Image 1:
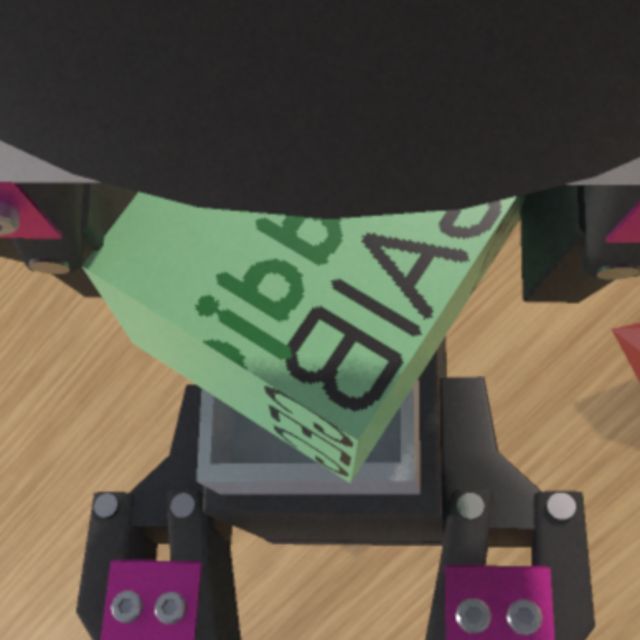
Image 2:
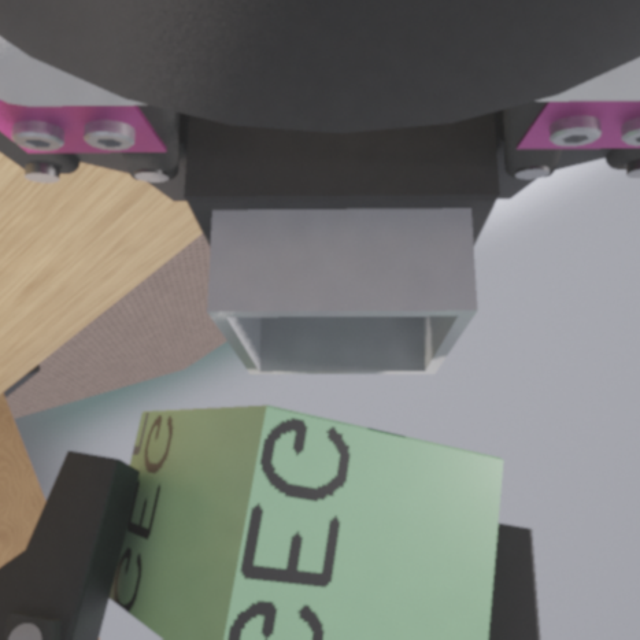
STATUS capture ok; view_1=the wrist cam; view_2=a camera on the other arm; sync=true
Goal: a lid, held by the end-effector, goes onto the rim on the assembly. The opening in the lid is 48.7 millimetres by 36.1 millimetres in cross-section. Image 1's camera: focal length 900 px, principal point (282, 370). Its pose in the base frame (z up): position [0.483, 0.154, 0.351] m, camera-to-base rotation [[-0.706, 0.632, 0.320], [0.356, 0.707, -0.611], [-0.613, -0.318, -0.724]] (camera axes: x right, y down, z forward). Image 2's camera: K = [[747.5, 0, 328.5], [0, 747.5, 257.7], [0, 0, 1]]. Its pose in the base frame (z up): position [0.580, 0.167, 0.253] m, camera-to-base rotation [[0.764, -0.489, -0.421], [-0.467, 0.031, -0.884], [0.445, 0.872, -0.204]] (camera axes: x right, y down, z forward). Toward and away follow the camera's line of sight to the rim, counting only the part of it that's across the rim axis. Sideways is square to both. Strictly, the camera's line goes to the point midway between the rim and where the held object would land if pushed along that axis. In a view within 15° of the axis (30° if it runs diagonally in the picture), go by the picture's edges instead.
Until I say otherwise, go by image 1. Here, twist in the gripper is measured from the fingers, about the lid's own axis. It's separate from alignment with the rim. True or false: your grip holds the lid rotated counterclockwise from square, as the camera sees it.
False
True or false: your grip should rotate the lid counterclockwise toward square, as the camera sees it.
True
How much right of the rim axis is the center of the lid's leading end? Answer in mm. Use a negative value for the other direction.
8
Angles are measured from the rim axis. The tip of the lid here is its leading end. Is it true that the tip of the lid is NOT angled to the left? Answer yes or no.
no
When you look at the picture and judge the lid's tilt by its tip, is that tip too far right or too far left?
The tip is too far left.
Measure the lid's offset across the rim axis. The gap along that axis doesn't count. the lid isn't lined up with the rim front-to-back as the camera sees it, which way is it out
back, away from the camera
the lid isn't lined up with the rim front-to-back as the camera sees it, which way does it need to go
forward, toward the camera
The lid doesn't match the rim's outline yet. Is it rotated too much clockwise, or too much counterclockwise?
It's rotated too much clockwise.
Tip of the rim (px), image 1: (306, 337)
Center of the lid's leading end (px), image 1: (333, 275)
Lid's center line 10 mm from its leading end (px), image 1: (333, 248)
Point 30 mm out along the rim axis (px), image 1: (266, 269)
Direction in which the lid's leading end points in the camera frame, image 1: [0.04, 0.28, 0.96]
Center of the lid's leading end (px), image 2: (303, 431)
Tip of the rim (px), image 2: (342, 348)
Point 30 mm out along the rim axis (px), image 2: (343, 550)
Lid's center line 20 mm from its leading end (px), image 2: (281, 563)
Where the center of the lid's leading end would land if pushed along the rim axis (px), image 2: (304, 355)
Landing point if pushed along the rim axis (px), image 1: (344, 303)
